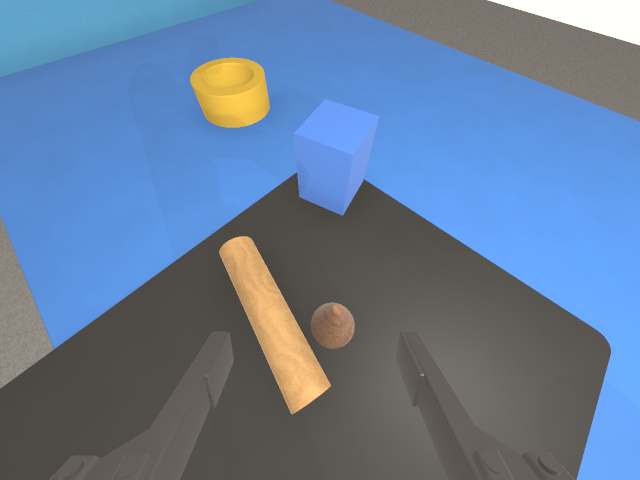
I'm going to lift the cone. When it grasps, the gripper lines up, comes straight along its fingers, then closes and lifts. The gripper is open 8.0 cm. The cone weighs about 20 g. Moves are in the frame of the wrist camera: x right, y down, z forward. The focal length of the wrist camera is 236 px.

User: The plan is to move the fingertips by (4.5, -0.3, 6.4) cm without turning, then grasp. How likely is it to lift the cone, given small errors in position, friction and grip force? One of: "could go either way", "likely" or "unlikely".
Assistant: could go either way

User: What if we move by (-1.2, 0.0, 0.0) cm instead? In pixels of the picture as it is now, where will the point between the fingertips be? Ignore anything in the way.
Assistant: (291, 346)

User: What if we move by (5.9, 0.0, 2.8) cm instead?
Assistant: (413, 325)

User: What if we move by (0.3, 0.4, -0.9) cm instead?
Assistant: (321, 363)
